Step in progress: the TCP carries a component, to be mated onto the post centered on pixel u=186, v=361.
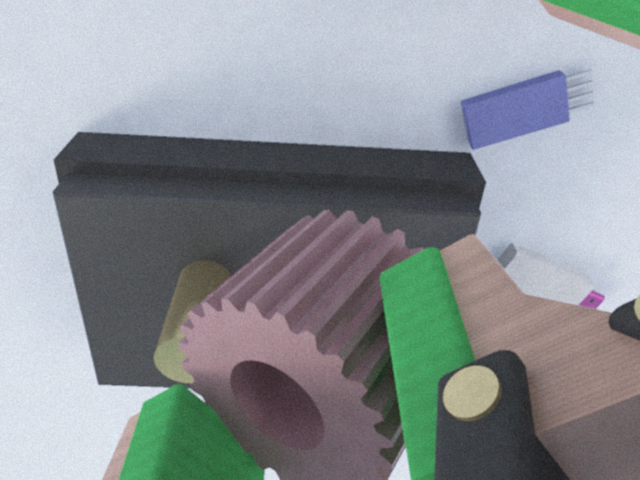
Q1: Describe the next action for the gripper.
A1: Tilt the component's back end 31 degrees right and 5 degrees toward the camera, pivoting on its leading end. Move the component 27.9 mm left and 26.2 mm away from the camera. Then slide it straight on.

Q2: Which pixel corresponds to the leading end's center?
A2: [361, 303]

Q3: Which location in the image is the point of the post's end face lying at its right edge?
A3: [217, 364]

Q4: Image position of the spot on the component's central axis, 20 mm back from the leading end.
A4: [287, 391]

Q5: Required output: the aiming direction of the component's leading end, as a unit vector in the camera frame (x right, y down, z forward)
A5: [0.52, -0.48, 0.70]

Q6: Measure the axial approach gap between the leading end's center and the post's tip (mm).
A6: 9.5 mm

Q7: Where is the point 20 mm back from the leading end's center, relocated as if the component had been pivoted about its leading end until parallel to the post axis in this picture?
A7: [372, 410]

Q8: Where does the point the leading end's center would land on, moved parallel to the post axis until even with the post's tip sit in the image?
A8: [357, 265]

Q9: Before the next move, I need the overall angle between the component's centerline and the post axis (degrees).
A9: 31 degrees
